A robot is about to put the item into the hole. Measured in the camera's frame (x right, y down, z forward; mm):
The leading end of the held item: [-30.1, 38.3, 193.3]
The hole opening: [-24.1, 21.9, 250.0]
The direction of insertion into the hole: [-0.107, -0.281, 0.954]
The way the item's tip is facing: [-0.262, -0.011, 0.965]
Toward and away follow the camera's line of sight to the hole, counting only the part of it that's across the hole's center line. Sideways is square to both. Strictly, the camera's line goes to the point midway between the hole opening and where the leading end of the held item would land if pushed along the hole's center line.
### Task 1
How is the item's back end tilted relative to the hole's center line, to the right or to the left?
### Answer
Right

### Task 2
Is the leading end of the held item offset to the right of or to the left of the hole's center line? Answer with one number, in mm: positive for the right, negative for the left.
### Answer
-12.3

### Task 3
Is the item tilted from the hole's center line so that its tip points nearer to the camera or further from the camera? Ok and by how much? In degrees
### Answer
Further, 15.9°
